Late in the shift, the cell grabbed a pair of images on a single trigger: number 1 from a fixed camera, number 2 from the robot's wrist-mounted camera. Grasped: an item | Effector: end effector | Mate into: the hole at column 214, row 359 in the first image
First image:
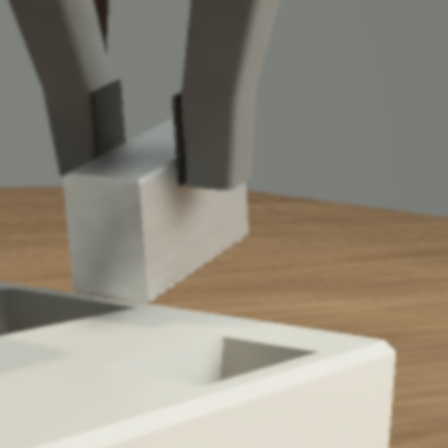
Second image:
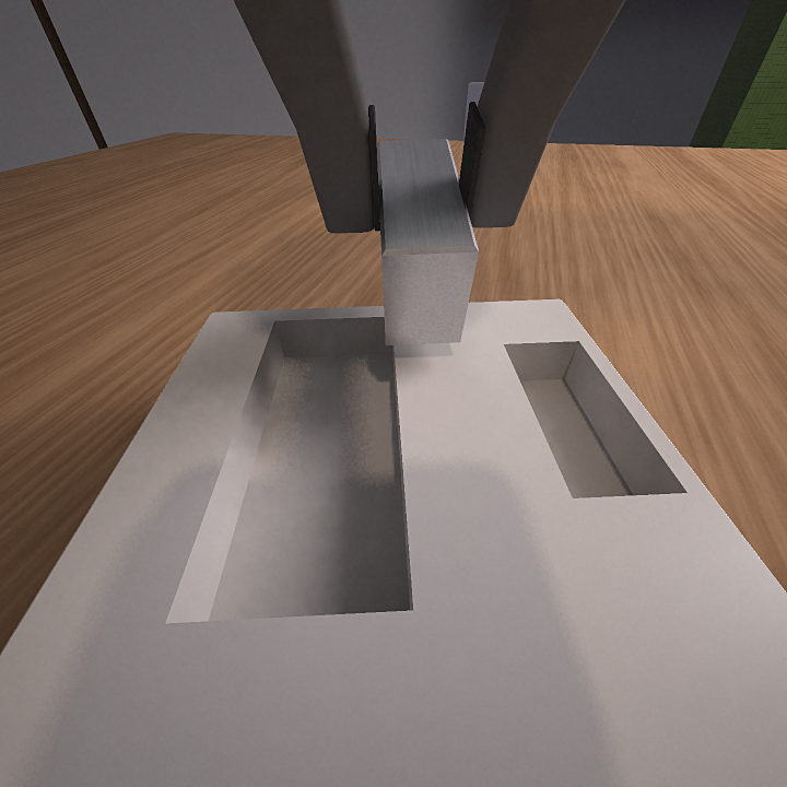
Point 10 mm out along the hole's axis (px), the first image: (218, 298)

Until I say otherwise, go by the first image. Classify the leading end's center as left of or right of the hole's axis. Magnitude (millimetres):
Left, 10 mm

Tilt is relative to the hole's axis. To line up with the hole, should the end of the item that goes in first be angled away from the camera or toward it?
toward

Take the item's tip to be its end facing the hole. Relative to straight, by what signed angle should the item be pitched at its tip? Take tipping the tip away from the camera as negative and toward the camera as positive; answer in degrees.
+12.6°

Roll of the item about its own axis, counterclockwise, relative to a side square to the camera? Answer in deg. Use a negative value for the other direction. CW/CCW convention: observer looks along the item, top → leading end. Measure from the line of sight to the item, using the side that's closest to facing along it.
-30.4
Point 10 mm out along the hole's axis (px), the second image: (594, 361)
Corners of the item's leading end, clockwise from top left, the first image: (78, 292), (177, 230), (243, 237), (147, 303)

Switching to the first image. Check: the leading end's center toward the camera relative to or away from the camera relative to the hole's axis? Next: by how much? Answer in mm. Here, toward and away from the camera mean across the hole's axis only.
Away, 42 mm

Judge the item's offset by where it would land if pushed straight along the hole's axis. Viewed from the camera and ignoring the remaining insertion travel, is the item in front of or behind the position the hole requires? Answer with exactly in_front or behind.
behind
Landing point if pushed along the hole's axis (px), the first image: (160, 312)
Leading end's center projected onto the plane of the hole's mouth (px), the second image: (414, 318)
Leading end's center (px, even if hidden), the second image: (415, 284)
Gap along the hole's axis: 9 mm
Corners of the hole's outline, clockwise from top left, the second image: (503, 344), (579, 341), (687, 492), (572, 498)
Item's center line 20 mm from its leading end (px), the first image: (155, 164)
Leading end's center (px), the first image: (163, 264)
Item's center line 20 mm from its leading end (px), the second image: (419, 202)
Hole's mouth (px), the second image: (576, 403)

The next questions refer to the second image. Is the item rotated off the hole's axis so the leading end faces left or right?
Left

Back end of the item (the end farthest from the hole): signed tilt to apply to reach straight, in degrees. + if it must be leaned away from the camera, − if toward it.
13.7°
